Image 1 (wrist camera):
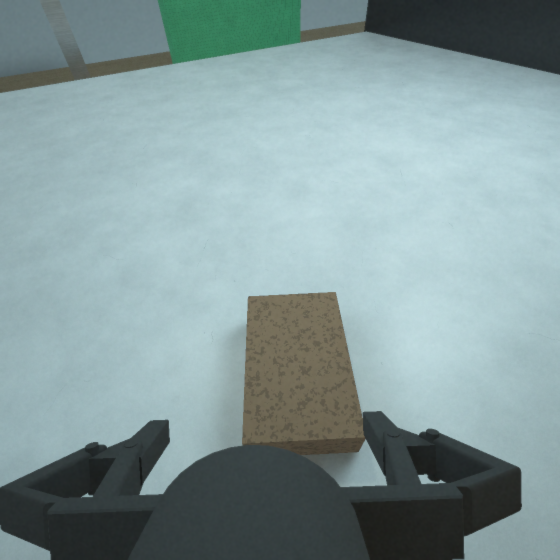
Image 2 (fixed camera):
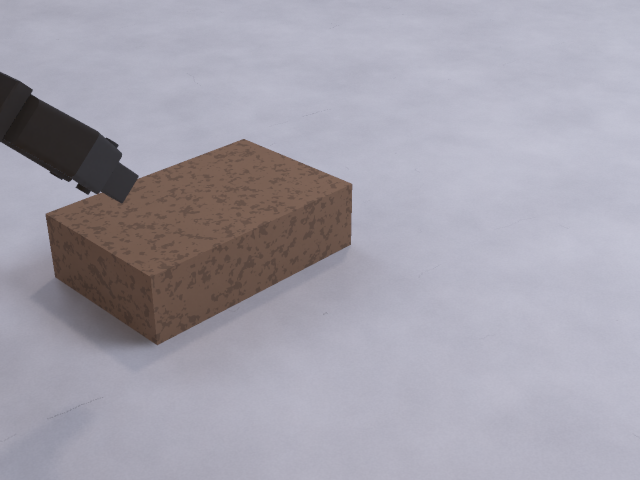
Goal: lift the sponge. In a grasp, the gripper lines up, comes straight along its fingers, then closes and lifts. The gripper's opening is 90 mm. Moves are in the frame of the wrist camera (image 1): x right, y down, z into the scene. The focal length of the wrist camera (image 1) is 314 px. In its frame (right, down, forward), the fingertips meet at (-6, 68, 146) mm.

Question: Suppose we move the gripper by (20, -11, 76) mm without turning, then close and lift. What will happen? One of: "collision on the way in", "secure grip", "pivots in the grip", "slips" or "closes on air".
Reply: secure grip

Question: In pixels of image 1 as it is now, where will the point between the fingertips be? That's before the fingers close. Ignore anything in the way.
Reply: (298, 361)

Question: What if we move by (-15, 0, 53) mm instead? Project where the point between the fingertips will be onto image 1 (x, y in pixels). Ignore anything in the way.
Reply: (246, 388)

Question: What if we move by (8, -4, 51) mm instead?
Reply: (282, 382)
